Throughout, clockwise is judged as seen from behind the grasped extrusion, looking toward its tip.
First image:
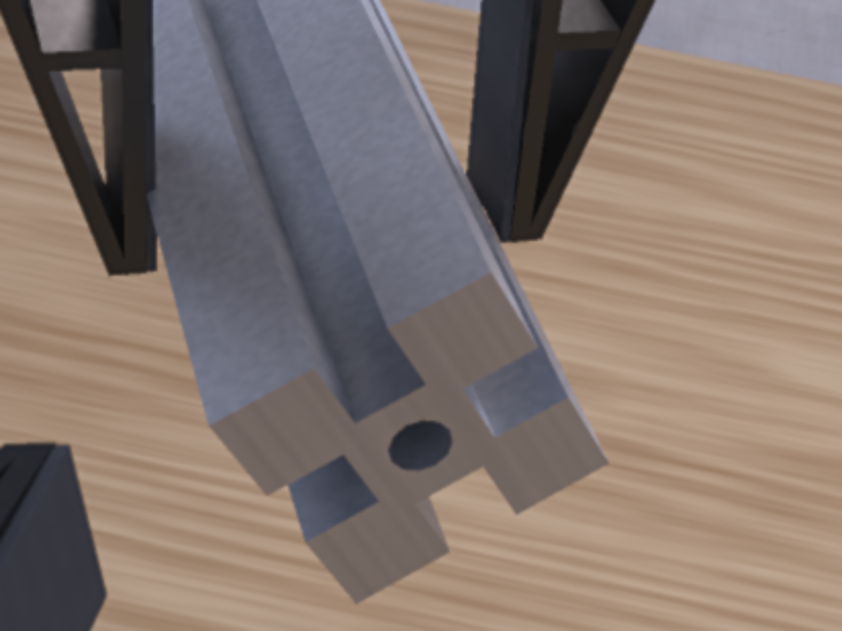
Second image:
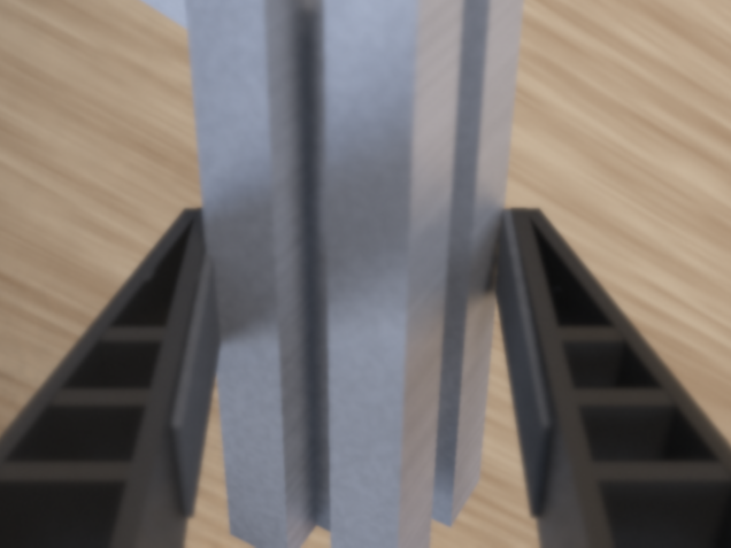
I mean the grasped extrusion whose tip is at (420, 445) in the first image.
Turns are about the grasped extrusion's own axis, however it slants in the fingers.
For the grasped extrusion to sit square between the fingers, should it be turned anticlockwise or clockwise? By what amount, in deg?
anticlockwise, 30 degrees

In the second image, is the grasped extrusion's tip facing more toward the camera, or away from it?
away

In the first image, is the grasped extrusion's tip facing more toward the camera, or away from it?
toward
